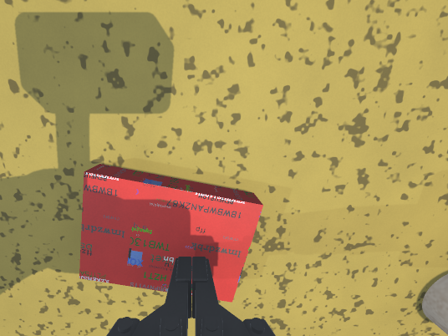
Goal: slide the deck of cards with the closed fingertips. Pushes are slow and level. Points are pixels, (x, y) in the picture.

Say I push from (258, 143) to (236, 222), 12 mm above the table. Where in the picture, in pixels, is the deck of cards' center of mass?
(167, 234)

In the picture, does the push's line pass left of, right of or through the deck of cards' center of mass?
Right of it

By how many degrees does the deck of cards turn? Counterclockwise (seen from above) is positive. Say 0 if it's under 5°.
-21
